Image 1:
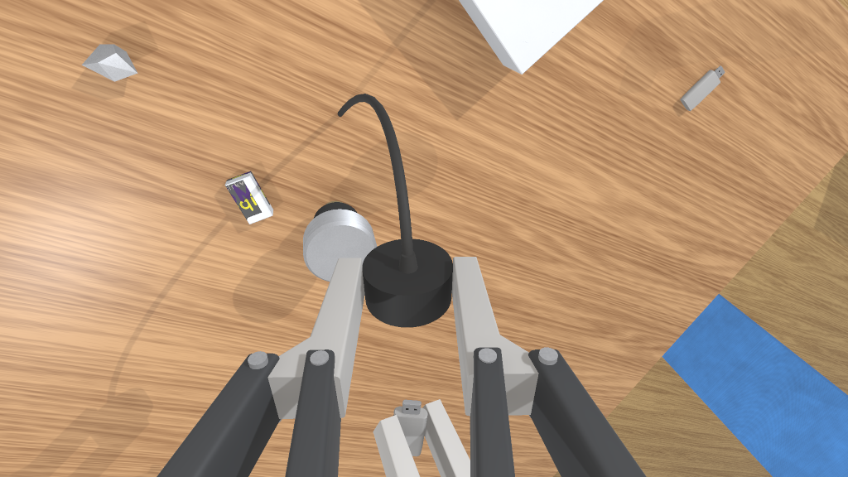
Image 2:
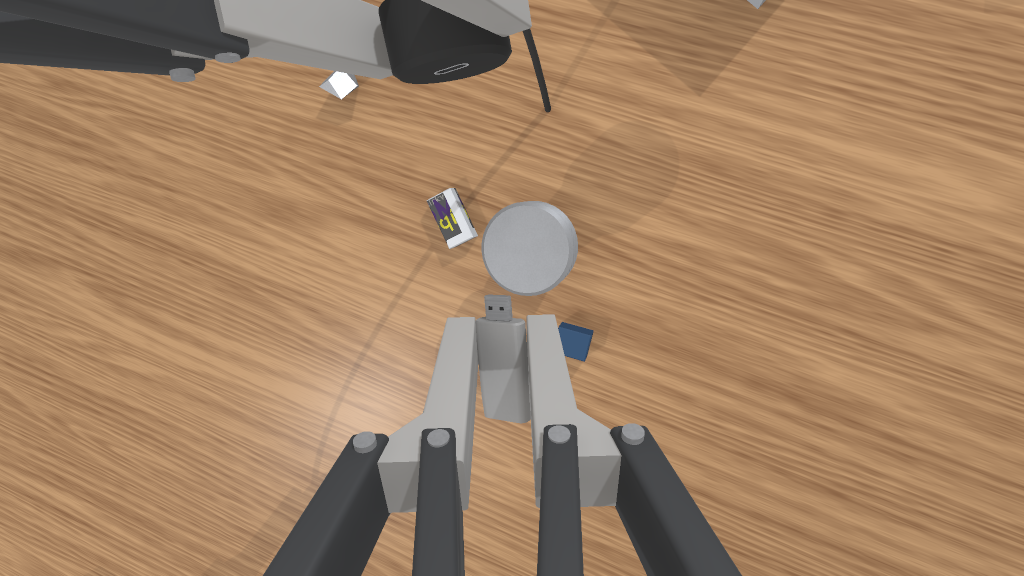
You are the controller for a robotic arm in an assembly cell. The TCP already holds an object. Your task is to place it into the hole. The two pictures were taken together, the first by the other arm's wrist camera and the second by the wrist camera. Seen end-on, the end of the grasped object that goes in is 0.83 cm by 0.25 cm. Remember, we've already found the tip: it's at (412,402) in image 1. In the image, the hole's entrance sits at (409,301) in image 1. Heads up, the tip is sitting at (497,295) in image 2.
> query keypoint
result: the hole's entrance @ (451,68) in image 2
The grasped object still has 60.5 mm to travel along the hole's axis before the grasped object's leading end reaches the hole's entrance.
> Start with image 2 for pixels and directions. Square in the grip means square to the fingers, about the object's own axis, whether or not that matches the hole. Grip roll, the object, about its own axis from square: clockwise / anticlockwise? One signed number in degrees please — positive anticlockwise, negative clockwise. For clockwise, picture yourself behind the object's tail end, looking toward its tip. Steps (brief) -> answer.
Across its tip, its midline runs from (484,295) to (510,296)
Square in the fingers, that would run from (482,296) to (511,294)
So it's rolled about 29° anticlockwise
Answer: 29
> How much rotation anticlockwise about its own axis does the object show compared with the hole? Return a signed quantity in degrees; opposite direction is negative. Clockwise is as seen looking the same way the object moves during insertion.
2
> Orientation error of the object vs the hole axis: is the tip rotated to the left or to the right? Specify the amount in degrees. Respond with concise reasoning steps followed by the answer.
Tip at (497,295)
30 mm back along its center line: (505,396)
If it were straight, that would be at (517,394)
The difference has a component of 11.6 px to the left
At about 3.44 px/mm, that's 11.6 / 3.44 = 3.4 mm
Its tail end leans asin(3.4 / 30) = 7° that way, so its tip points to the right
Answer: 7° right
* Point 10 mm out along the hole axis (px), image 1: (409,321)
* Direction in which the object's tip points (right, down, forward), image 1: [0.10, -0.84, -0.54]
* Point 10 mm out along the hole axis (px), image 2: (459,109)
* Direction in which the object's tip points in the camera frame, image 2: [-0.08, -0.97, -0.21]
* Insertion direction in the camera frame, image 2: [-0.19, -0.96, -0.21]
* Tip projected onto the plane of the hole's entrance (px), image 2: (451,68)
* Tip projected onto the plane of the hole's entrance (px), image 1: (409,301)
